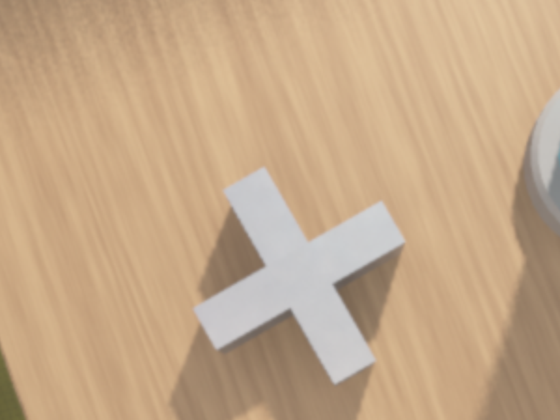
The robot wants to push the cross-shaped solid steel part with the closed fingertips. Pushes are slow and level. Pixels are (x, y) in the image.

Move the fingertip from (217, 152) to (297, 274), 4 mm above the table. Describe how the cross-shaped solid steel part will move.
It slides along with almost no turn.
